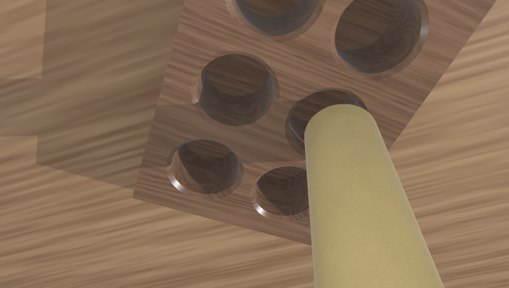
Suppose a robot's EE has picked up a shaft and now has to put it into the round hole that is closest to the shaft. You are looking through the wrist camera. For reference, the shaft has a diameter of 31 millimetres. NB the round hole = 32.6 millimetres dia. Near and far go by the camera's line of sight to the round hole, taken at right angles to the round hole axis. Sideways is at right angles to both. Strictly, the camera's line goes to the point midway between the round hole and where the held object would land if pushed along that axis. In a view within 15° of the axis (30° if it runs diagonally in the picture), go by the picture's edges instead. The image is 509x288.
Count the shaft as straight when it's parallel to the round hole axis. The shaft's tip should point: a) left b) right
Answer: a
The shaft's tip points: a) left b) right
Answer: b
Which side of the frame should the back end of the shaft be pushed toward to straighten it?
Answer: Right
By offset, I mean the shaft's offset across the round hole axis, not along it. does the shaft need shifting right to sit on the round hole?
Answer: no
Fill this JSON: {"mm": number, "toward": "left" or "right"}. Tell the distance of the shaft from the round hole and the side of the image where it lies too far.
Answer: {"mm": 4, "toward": "right"}
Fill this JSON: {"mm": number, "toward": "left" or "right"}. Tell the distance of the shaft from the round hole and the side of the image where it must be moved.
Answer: {"mm": 4, "toward": "left"}
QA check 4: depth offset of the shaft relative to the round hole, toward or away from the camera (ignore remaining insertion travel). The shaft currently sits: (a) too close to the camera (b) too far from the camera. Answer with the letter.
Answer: b
